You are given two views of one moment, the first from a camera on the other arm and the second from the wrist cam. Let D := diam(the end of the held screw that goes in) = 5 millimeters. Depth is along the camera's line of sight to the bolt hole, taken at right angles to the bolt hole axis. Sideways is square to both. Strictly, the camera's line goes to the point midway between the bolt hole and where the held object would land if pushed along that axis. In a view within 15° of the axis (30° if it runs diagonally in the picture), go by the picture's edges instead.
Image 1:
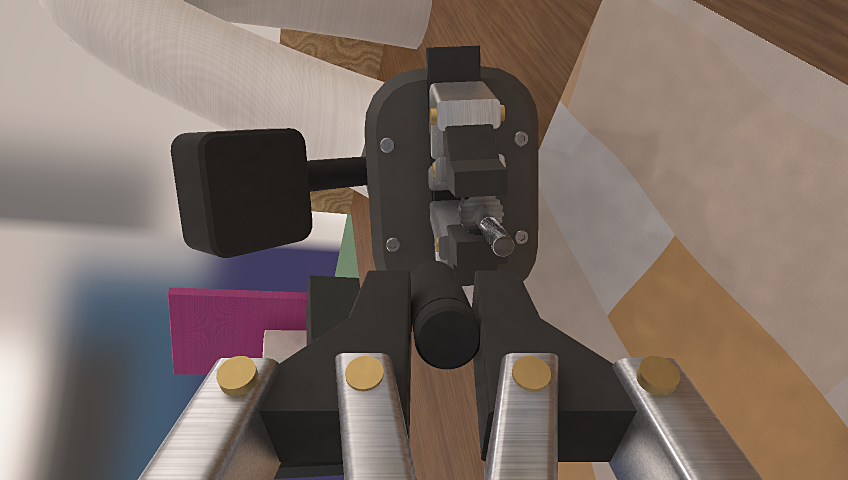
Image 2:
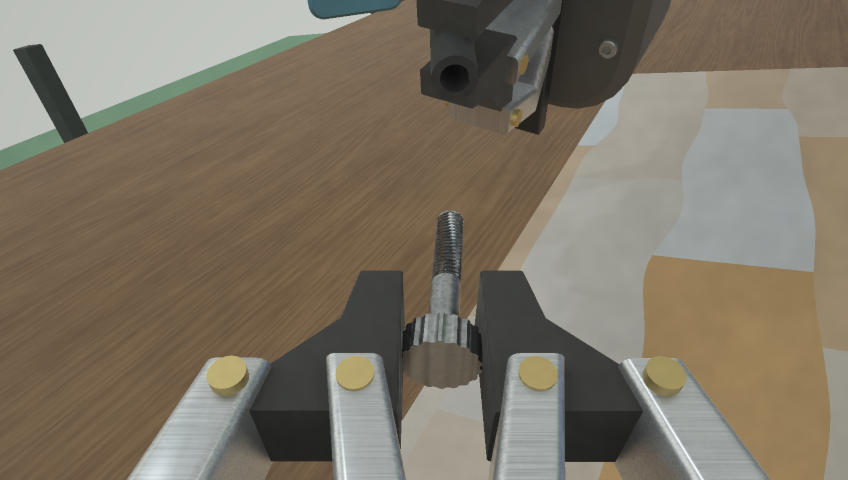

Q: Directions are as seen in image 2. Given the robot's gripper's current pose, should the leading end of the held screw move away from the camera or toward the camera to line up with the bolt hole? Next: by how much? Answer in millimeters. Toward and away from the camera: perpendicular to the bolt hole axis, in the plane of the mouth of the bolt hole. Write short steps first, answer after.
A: Image 2: tip at [450, 219], bolt hole at [454, 78]
Image 1: tip at [503, 246], bolt hole at [432, 285]
Let g be the gap along the axis, d the offset away from image 2's camera, and s the offset to the right in image 2
s ≈ -2.7 mm
In image 2 it looks 24.9 mm out along the axis: 0.45 g + 0.89 d + 0.02 s = 24.9
In image 1 it looks 17.2 mm across the axis (right is positive): 0.94 d - 0.33 s = 17.2
Solving: g = 21.1 mm, d = 17.3 mm
Answer: 17.3 mm toward
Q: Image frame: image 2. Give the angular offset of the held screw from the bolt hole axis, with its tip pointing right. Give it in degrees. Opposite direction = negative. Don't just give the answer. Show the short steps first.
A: Tip at [450, 219]
30 mm back along its center line: [441, 355]
If it were straight, that would be at [458, 355]
The difference has a component of 16.8 px left
At about 6.89 px/mm, that's 16.8 / 6.89 = 2.4 mm
Its back end leans asin(2.4 / 30) = 5° that way, so its tip points right
Answer: 5
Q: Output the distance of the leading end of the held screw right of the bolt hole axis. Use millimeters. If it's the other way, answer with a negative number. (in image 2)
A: -2.7
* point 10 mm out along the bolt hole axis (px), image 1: [428, 269]
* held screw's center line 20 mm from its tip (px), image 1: [486, 221]
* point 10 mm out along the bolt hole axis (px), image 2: [457, 104]
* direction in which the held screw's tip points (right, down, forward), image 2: [0.08, -0.68, 0.73]
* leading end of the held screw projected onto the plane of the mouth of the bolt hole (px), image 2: [446, 154]
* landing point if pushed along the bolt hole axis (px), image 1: [529, 274]
